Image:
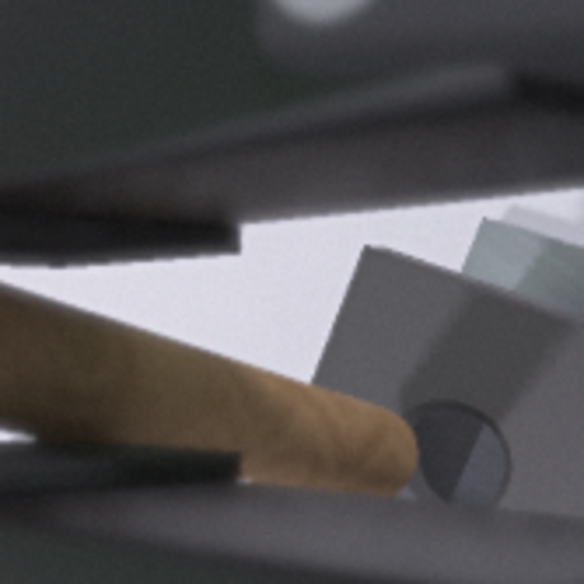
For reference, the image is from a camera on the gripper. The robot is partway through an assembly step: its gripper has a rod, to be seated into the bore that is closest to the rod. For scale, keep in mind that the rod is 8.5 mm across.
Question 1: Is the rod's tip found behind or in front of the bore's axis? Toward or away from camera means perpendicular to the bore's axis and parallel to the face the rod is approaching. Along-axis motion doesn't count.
Behind

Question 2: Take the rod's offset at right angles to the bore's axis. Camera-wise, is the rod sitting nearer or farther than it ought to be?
farther

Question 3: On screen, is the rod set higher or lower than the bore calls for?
higher

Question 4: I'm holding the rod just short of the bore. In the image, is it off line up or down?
up

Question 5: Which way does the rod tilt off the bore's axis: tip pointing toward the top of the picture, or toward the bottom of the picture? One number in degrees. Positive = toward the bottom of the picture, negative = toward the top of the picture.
8

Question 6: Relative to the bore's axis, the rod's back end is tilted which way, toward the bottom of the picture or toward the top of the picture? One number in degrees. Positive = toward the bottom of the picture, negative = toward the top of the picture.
-8

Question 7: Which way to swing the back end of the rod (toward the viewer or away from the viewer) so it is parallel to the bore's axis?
Away

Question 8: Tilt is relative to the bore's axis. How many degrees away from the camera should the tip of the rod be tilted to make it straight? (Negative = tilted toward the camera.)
-7°
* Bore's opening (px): [445, 462]
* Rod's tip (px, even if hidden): [367, 455]
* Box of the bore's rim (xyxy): [393, 410, 500, 513]
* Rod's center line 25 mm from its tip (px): [226, 417]
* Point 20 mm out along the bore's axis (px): [325, 474]
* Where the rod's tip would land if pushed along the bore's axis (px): [412, 451]
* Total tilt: 11°
